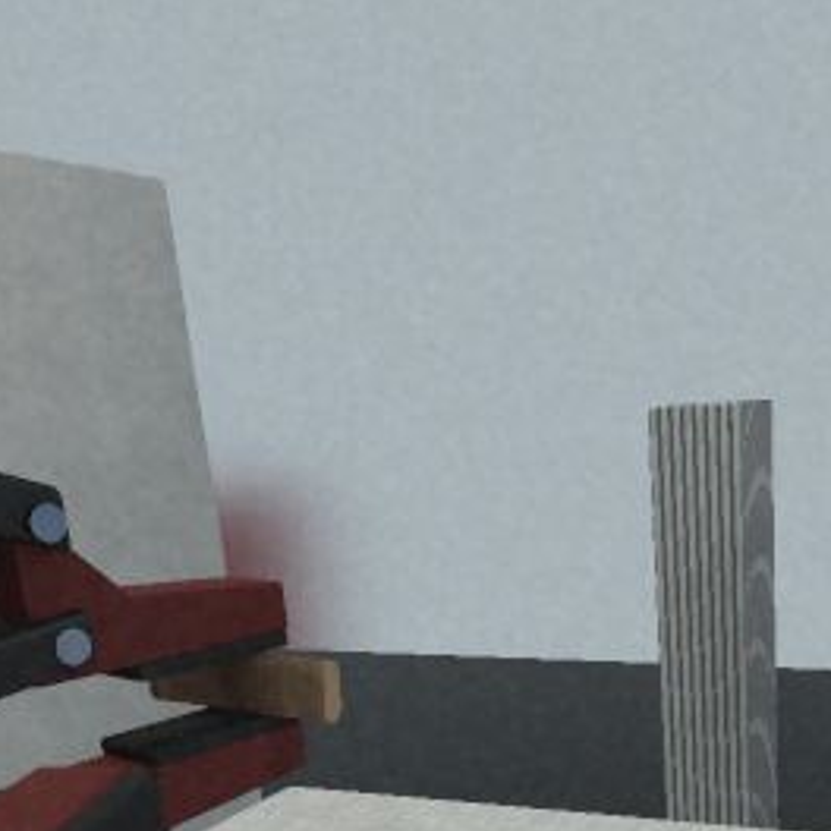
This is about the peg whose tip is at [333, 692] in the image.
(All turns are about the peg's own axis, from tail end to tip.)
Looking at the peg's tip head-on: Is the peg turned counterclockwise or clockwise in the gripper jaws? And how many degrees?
Clockwise, 1°
